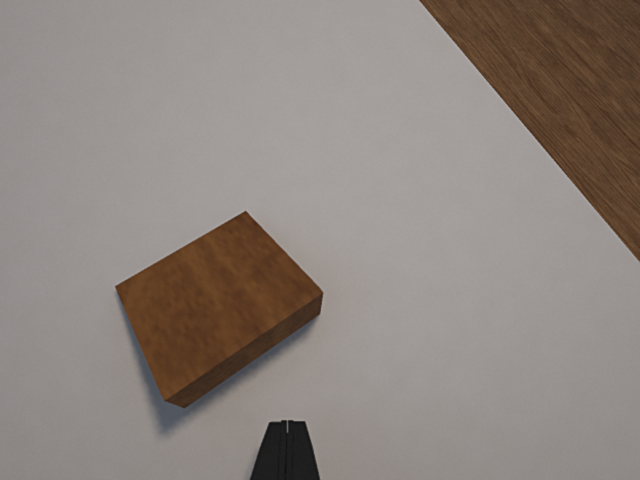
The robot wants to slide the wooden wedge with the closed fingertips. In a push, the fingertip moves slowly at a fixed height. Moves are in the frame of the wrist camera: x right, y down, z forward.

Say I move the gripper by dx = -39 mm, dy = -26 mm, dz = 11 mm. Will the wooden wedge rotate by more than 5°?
Yes
